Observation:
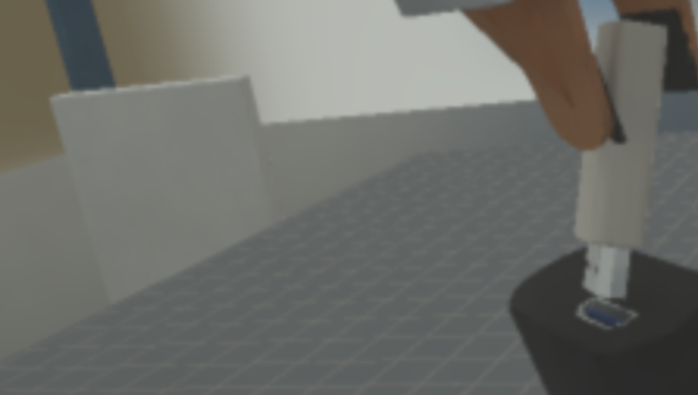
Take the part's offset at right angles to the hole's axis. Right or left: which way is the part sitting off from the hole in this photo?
right

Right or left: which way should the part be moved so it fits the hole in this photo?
left

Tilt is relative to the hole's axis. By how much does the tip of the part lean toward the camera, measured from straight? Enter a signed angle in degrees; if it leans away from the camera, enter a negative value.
15°

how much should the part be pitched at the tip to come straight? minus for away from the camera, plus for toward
-15°

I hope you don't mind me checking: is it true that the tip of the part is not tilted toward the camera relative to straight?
No

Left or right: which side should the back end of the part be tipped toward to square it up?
Left

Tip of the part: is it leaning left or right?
Left.

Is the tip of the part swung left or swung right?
It's swung left.
